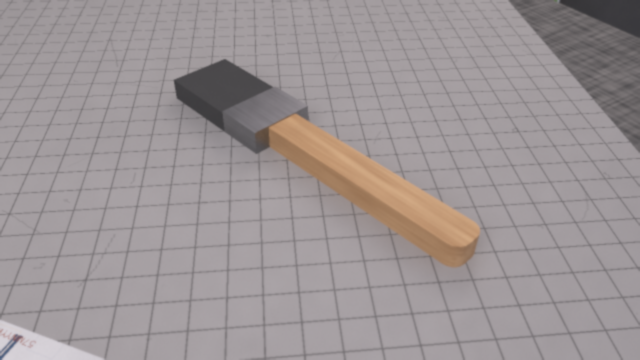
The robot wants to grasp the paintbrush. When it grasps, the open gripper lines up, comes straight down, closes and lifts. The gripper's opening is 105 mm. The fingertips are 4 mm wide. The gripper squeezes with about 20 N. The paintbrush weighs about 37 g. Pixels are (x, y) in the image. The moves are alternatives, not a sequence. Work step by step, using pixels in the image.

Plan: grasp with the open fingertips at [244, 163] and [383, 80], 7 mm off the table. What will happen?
Way in: clear.
The fingers overlap it by 5 mm from their tips.
Width at the pads: 17 mm
Once gripped, the pads press on it head-on.
Weight: about 37 g
Center of mass: [292, 136], 0 mm horizontally from the middle of where it's gripped
The pads can hold that.
Answer: It's held firmly, and lifts cleanly.

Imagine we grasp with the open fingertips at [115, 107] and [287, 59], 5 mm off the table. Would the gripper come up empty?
Way in: clear.
The fingers overlap it by 7 mm from their tips.
Width at the pads: 36 mm
Once gripped, the pads press on it about 5° from head-on.
Weight: about 37 g
Center of mass: [292, 136], 74 mm horizontally from the middle of where it's gripped
The pads can hold that.
Answer: No.

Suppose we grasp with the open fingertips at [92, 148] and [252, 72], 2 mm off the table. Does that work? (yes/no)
Way in: clear.
The fingers overlap it by 10 mm from their tips.
Width at the pads: 35 mm
Once gripped, the pads press on it about 5° from head-on.
Weight: about 37 g
Center of mass: [292, 136], 67 mm horizontally from the middle of where it's gripped
The pads can hold that.
Answer: yes

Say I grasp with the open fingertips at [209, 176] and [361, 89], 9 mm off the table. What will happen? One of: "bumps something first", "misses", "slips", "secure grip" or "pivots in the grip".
Way in: clear.
The fingers overlap it by 3 mm from their tips.
Width at the pads: 17 mm
Once gripped, the pads press on it head-on.
Weight: about 37 g
Center of mass: [292, 136], 2 mm horizontally from the middle of where it's gripped
The pads can hold that.
Answer: secure grip

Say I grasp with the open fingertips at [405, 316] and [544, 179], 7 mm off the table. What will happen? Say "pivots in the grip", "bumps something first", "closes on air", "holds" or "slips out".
Way in: clear.
The fingers overlap it by 5 mm from their tips.
They meet a corner or a slope.
That's too steep for friction to hold.
Answer: slips out

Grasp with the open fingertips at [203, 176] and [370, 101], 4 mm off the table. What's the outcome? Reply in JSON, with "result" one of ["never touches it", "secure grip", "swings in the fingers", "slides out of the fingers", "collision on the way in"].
Way in: clear.
The fingers overlap it by 8 mm from their tips.
Width at the pads: 17 mm
Once gripped, the pads press on it about 5° from head-on.
Weight: about 37 g
Center of mass: [292, 136], 3 mm horizontally from the middle of where it's gripped
The pads can hold that.
Answer: {"result": "secure grip"}

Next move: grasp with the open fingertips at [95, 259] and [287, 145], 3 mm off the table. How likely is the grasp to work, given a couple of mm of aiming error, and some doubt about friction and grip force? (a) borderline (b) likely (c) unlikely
Way in: a finger hits the paintbrush at [290, 134].
Answer: c

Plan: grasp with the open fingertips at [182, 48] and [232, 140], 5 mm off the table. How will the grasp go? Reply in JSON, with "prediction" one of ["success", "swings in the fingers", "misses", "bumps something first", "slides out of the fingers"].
Way in: clear.
The fingers overlap it by 8 mm from their tips.
They meet a corner or a slope.
That's too steep for friction to hold.
Answer: {"prediction": "slides out of the fingers"}
